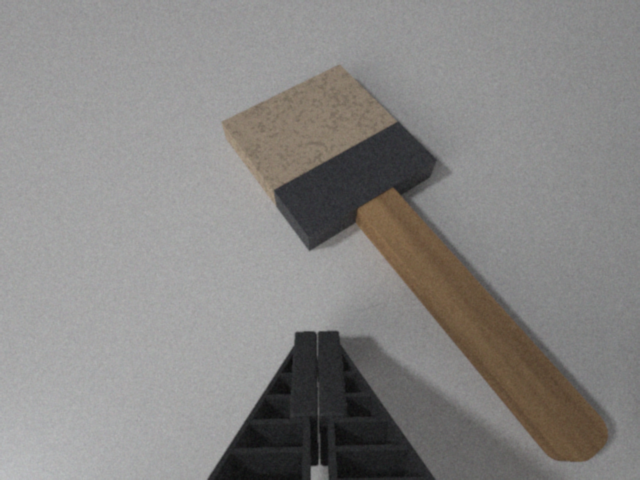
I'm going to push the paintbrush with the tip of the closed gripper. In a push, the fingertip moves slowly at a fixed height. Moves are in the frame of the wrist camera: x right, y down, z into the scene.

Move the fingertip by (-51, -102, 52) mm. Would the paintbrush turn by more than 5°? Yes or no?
No
